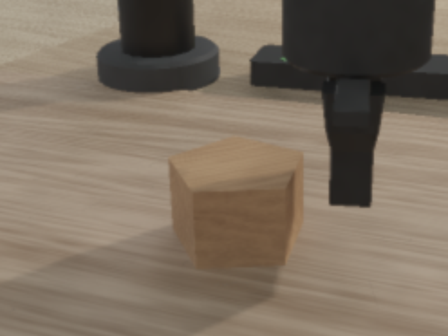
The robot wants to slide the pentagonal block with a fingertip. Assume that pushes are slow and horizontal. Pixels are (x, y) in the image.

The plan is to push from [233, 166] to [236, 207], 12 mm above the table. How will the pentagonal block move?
It slides along with almost no turn.

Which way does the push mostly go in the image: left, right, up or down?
down
